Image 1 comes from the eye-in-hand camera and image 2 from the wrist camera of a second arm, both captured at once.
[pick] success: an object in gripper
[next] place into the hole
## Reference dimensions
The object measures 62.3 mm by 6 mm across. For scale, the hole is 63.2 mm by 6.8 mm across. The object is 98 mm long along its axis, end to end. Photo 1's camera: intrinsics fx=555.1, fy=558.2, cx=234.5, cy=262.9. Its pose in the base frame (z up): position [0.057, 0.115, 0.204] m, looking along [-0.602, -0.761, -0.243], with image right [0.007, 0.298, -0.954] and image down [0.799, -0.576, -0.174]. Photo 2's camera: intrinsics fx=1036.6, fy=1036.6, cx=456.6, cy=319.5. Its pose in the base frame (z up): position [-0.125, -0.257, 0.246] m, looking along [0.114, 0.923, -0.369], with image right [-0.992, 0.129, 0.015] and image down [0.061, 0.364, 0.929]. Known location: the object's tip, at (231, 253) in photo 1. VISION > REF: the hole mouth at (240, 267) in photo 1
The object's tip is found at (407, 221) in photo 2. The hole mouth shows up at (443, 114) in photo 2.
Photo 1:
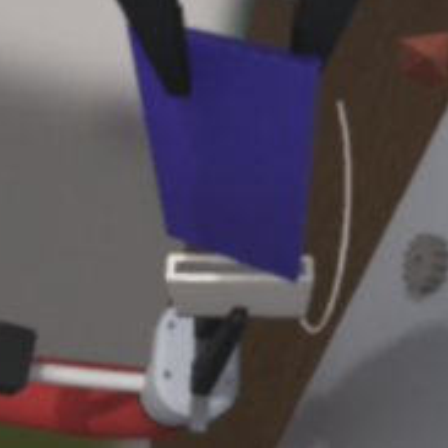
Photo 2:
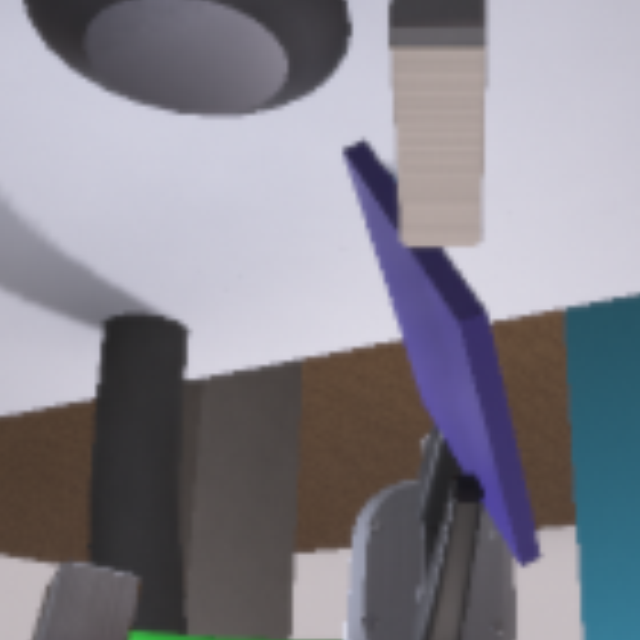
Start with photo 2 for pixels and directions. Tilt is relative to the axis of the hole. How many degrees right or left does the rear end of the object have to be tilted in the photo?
9° left.
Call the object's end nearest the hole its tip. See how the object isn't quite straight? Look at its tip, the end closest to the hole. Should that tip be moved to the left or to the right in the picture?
Right
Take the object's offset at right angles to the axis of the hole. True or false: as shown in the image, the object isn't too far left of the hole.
False
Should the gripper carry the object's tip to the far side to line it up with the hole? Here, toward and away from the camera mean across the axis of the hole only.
yes
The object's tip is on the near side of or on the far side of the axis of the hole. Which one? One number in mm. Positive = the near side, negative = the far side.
3.2
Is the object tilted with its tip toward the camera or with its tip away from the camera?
It's tilted 2° with its tip away from the camera.
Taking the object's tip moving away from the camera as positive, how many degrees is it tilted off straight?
2°
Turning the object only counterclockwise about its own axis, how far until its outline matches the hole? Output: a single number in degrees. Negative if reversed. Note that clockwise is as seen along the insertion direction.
26
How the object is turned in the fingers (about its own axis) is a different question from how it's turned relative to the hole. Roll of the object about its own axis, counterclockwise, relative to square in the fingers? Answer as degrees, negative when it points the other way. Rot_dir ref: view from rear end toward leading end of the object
-26
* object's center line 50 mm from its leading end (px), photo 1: (226, 164)
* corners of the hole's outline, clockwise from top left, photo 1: (175, 260), (305, 261), (306, 274), (174, 273)
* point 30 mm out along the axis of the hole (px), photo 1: (239, 233)
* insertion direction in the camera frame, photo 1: [0.01, 0.50, 0.87]
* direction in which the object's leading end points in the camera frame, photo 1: [0.03, 0.63, 0.77]
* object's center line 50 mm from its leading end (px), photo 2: (448, 369)
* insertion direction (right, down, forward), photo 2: [0.00, -0.64, -0.77]
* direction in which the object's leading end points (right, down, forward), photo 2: [-0.17, -0.65, -0.74]
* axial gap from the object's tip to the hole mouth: 25.4 mm
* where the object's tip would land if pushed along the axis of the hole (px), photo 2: (402, 126)
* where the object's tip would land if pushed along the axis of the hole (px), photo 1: (232, 281)
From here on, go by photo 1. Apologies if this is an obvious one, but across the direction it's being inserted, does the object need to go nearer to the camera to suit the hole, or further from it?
further
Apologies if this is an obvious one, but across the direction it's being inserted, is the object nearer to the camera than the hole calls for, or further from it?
nearer
